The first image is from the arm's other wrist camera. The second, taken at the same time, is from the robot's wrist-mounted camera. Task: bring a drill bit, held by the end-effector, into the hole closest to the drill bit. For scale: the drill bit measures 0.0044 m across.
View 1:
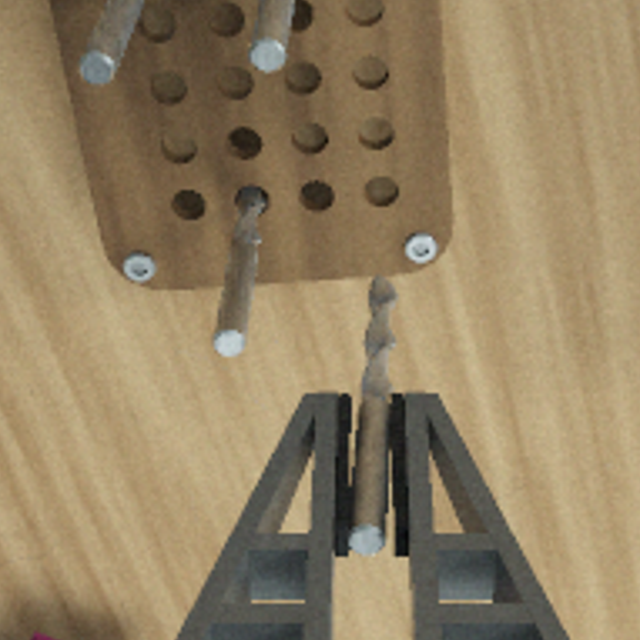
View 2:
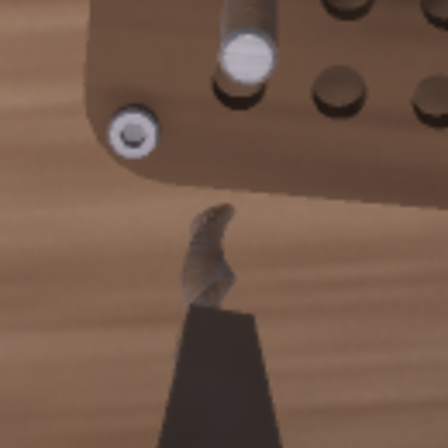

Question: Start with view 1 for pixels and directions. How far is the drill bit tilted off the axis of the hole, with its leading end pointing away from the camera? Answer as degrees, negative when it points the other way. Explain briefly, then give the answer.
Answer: If it were straight, the drill bit would be seen about 32° from end-on
It's seen about 32° from end-on
Its back end leans 32 - 32 = 0°
Answer: 0
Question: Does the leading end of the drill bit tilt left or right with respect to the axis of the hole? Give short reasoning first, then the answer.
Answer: Leading end at (384, 285)
50 mm back along its center line: (367, 525)
If it were straight, that would be at (385, 528)
The difference has a component of 18.7 px left
At about 9.1 px/mm, that's 18.7 / 9.1 = 2.1 mm
Its back end leans asin(2.1 / 50) = 2° that way, so its leading end points right
Answer: right
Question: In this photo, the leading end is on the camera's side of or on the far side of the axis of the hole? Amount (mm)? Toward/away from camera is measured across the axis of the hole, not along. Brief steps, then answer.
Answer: View 1: leading end at (384, 285), hole at (381, 191)
View 2: leading end at (212, 219), hole at (239, 83)
Let g be the gap along the axis, d the offset away from view 1's camera, and s the offset to the right in view 1
s ≈ 0.5 mm
In view 1 it looks 13.3 mm out along the axis: 0.48 g + 0.88 d = 13.3
In view 2 it looks -1.6 mm across the axis (right is positive): -0.99 d - 0.1 s = -1.6
Solving: g = 24.8 mm, d = 1.6 mm
Answer: far side, 1.6 mm
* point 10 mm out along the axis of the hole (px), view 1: (381, 223)
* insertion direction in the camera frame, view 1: [0.01, -0.52, 0.85]
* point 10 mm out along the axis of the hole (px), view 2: (236, 131)
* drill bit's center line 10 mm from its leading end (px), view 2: (208, 284)
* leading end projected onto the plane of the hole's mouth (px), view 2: (222, 85)
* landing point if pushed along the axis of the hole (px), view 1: (384, 200)
